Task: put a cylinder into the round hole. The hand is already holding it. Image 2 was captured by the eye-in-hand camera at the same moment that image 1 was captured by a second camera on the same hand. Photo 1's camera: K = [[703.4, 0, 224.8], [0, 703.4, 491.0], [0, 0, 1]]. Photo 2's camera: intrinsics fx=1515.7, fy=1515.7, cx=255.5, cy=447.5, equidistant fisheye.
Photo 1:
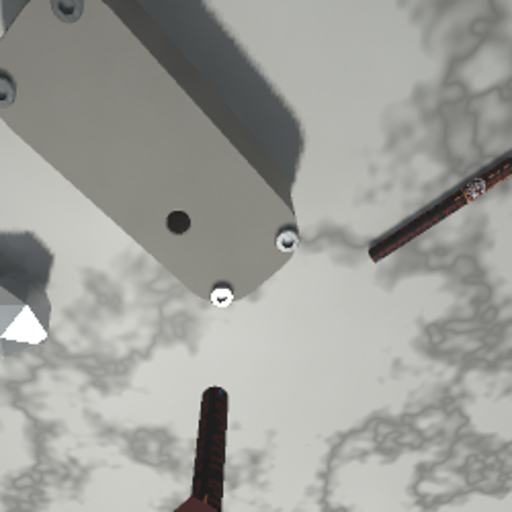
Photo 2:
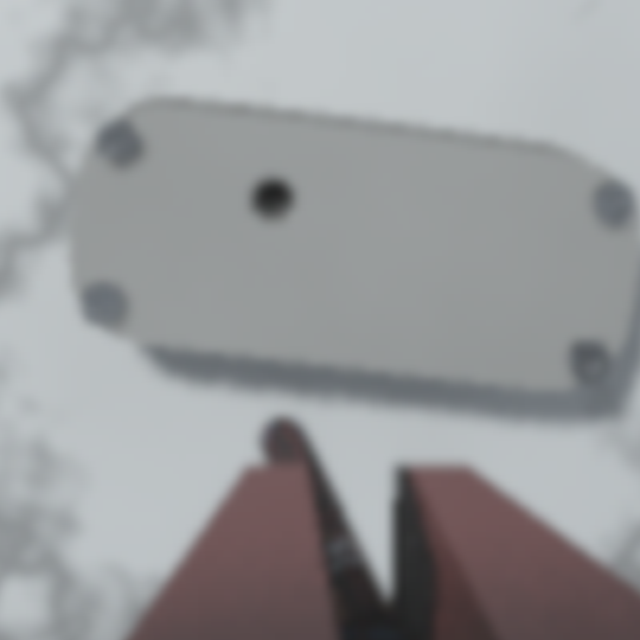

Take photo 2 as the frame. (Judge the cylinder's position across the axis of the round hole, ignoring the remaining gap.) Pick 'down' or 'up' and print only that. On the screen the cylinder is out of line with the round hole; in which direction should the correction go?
up
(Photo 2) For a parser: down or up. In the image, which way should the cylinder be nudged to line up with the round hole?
up
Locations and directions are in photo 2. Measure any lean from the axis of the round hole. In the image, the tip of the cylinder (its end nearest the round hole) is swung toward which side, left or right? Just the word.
left
